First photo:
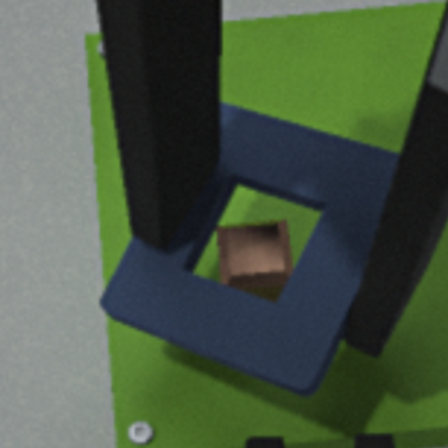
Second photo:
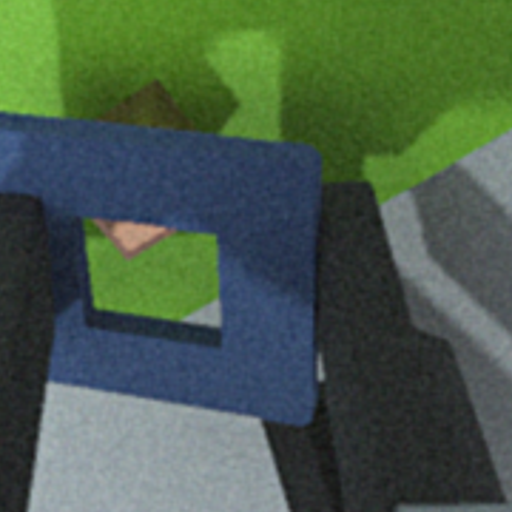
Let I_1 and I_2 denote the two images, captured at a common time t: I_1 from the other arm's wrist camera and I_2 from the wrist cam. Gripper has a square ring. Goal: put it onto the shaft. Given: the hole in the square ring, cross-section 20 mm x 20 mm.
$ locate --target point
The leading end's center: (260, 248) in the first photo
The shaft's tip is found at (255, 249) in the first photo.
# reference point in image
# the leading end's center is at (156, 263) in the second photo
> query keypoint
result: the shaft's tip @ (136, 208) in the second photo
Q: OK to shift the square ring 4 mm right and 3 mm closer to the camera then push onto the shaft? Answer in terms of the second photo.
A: Not yet. That move goes the wrong way. Swing the square ring's tail end 12 degrees right and 11 degrees closer to the camera, pivoting on its leading end. Roll it 34 degrees counterclockwise, as seen from its tail end. Move the square ring 4 mm left and 3 mm closer to the camera. Then slide it straight on.

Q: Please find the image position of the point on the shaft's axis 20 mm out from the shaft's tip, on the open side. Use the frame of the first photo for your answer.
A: (253, 187)

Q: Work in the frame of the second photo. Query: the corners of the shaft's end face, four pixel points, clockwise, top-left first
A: (85, 200), (143, 163), (186, 216), (129, 251)

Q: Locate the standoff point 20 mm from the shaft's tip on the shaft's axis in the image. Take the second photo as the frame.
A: (124, 282)

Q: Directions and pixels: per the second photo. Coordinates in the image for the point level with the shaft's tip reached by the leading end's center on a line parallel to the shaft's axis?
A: (160, 232)

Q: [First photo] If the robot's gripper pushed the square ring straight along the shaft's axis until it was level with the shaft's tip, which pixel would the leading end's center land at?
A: (260, 272)

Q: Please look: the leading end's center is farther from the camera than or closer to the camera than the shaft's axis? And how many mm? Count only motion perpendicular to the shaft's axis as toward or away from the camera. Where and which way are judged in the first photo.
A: Closer, 5 mm

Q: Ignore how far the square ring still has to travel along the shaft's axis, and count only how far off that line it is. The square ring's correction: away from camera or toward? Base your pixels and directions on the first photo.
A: Away from the camera.

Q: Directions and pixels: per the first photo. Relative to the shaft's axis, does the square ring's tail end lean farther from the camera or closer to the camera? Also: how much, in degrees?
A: Closer, 1 degree
